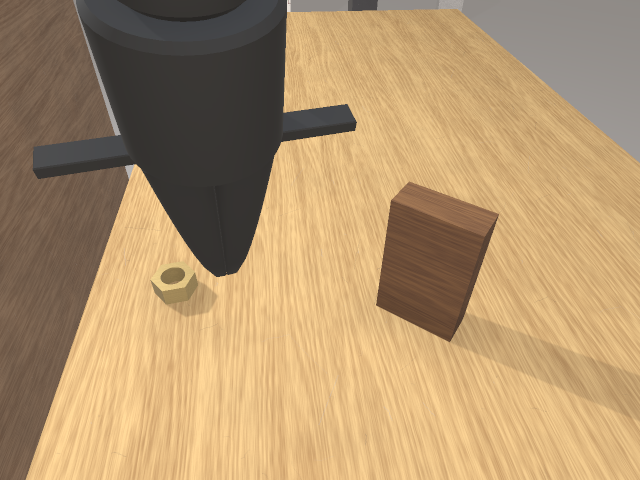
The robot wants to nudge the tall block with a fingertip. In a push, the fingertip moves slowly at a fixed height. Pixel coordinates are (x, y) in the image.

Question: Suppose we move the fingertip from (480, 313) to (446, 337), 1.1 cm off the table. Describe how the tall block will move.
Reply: It slides, and turns clockwise by about 15° (seen from above).

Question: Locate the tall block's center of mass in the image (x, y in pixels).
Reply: (430, 265)
